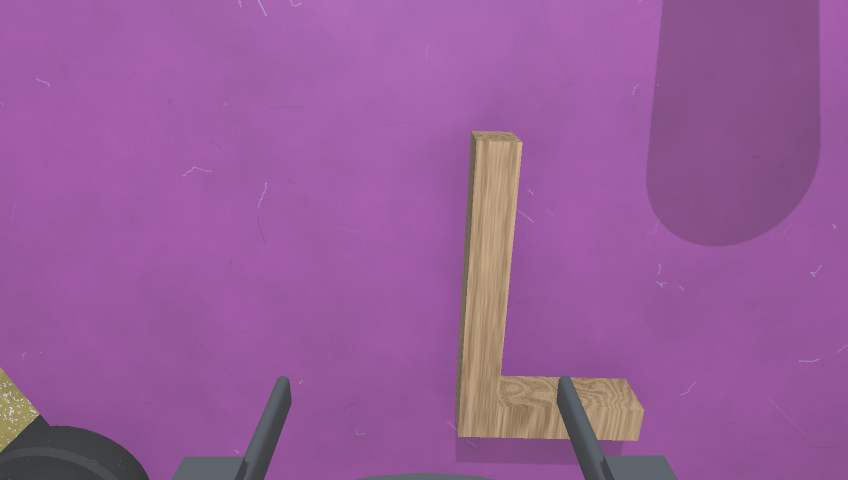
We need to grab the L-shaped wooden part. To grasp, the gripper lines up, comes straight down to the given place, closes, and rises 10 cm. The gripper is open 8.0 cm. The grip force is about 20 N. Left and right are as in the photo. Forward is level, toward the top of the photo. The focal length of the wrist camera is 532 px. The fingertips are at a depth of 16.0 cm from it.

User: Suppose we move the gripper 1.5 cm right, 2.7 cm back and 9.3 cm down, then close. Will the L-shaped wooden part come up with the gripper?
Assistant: Yes.
